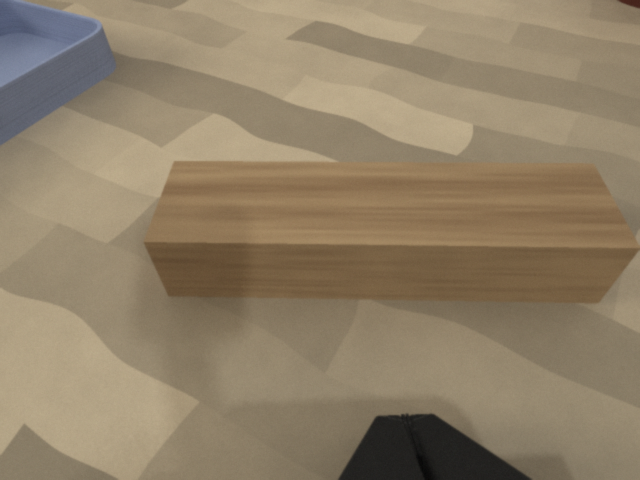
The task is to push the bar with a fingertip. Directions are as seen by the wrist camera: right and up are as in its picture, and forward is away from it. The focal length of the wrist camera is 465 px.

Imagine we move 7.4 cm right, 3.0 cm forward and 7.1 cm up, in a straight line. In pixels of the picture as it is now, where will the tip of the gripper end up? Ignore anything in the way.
[612, 172]

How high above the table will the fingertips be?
3.2 cm

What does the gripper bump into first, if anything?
The bar
